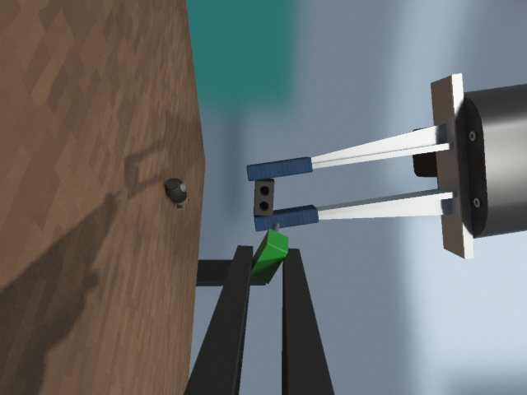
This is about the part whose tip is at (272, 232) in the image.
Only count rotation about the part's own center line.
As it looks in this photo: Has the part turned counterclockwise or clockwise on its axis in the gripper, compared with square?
clockwise

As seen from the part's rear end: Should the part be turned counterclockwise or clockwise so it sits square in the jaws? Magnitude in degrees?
23° counterclockwise
